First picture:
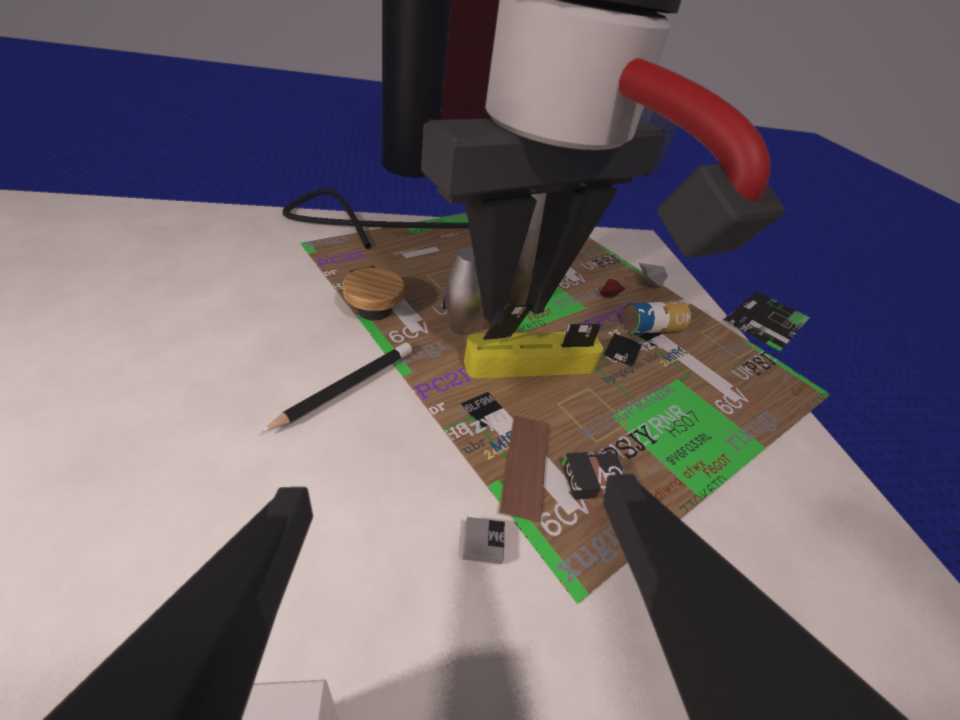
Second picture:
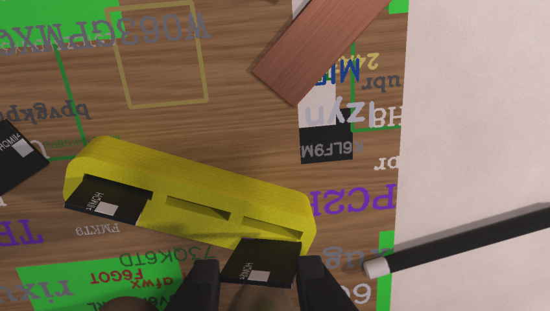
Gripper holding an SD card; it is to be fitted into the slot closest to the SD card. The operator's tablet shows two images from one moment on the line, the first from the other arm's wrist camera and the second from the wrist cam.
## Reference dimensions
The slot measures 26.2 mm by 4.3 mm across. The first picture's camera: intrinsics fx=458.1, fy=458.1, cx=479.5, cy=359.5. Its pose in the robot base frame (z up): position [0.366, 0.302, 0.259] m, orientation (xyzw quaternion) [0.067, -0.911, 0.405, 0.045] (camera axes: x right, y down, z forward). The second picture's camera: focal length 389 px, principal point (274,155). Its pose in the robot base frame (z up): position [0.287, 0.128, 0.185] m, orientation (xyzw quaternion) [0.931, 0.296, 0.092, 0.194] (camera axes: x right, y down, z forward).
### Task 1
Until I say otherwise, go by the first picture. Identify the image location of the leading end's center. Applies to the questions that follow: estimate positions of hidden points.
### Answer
(497,337)
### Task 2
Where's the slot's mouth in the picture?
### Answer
(495,347)
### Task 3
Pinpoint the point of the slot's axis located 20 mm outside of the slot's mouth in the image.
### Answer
(499,325)
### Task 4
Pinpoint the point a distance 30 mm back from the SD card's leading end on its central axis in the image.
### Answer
(517,308)
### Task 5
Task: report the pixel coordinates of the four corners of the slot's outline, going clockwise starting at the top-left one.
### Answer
(476,345), (512,344), (513,348), (477,349)
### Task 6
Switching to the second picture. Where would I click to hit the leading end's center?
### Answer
(271,241)
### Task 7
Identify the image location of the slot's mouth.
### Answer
(272,228)
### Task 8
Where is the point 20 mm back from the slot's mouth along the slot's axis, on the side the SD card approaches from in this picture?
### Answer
(275,260)
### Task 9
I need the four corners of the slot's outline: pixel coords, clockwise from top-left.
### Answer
(243,215), (303,232), (299,240), (240,224)
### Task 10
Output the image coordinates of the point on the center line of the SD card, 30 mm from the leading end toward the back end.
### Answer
(255,279)
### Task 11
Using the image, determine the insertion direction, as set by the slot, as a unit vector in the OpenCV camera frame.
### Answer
[-0.06, -0.42, 0.91]
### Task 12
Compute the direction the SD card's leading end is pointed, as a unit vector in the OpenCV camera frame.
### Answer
[0.16, -0.19, 0.97]
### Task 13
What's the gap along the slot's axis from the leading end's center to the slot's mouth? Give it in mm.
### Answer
8 mm
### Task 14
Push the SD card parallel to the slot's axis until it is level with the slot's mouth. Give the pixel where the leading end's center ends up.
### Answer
(270,230)
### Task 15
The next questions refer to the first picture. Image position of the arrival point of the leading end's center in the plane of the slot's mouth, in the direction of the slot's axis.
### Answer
(495,346)
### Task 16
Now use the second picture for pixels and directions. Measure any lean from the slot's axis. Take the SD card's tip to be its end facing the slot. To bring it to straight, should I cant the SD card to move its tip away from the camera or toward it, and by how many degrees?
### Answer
Tip toward the camera, 14.3°
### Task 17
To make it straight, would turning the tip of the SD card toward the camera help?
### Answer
Yes
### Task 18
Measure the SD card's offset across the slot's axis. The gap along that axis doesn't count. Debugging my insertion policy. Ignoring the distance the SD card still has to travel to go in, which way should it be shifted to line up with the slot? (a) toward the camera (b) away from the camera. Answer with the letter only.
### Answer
a
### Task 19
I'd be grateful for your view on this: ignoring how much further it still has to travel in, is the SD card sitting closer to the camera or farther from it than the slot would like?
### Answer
farther
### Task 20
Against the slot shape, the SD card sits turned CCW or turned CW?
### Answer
CCW
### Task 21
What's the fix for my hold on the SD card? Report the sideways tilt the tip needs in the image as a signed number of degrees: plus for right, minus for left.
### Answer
-11.5°
